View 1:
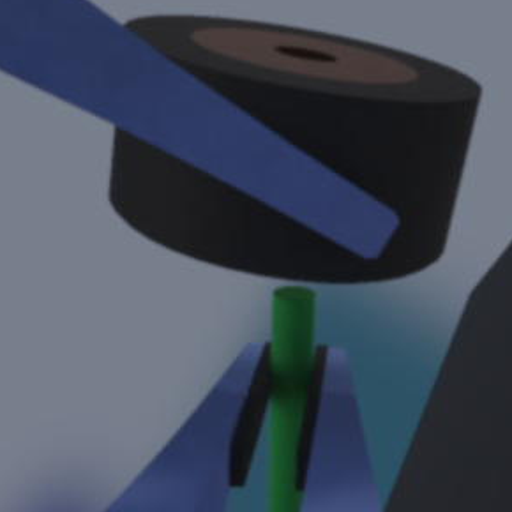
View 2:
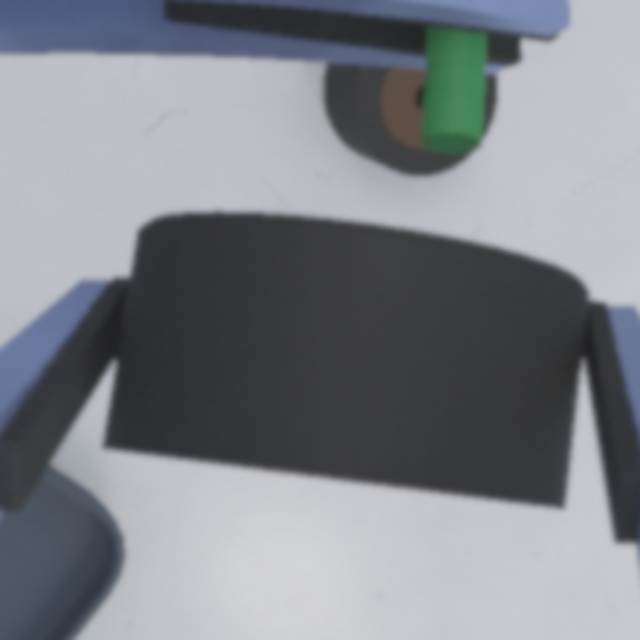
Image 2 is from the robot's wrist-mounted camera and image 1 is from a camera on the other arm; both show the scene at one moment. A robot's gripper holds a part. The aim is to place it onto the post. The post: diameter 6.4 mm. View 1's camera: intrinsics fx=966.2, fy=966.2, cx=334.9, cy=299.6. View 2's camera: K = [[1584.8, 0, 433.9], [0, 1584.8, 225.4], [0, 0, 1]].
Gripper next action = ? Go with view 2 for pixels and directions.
Swing the part's tail end 4 degrees right and 6 degrees towards the camera, pivoting on its leading end. Shift the part 8.1 mm right and 5.3 mm away from the camera. Then push it straight on.
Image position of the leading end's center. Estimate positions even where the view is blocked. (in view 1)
(279, 217)
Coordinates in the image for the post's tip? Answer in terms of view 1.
(294, 293)
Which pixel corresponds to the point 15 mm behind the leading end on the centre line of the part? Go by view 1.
(297, 107)
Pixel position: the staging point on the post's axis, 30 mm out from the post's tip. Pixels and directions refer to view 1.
(300, 89)
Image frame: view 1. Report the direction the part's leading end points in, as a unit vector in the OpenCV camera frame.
[-0.17, 0.91, 0.39]
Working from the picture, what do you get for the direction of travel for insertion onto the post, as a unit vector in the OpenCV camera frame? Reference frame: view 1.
[-0.04, 0.93, 0.37]
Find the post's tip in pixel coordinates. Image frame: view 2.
(451, 143)
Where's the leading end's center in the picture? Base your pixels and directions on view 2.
(365, 258)
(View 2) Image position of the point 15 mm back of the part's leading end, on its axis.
(344, 409)
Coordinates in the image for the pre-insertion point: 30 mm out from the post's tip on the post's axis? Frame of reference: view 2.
(436, 426)
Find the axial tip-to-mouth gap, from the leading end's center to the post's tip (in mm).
14.5
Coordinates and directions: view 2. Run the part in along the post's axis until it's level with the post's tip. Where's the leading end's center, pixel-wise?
(374, 121)
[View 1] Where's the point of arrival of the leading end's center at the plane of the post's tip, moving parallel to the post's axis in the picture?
(276, 317)
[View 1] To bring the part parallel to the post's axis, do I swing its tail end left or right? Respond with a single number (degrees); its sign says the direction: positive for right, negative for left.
-7
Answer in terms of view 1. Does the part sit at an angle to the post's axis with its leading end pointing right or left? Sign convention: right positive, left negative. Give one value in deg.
-7
